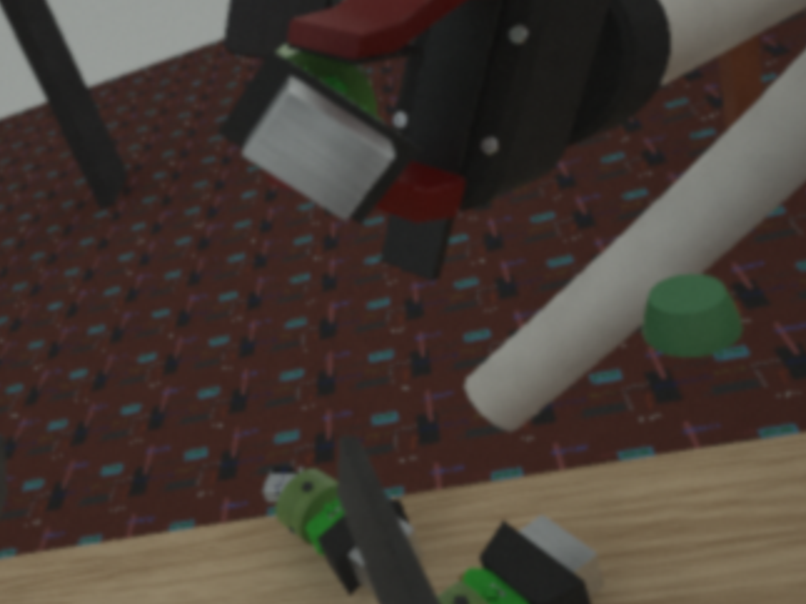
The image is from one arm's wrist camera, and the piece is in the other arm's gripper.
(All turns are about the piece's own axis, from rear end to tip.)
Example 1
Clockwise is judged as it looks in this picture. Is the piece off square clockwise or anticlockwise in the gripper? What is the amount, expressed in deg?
26.0 degrees clockwise
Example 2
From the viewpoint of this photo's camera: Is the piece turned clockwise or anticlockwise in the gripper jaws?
clockwise
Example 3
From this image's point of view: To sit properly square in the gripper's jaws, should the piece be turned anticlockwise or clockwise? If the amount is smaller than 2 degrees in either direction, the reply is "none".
anticlockwise
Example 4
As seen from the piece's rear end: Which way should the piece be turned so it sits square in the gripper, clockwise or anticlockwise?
clockwise
